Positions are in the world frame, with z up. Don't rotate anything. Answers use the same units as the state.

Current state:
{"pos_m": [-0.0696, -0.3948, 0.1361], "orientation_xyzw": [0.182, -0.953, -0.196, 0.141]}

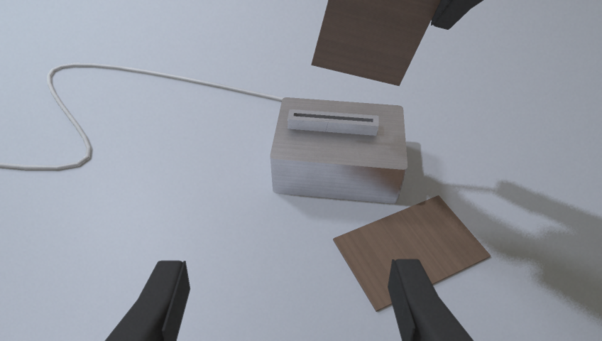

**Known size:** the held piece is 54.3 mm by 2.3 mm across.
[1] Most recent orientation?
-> [0.182, -0.953, -0.196, 0.141]
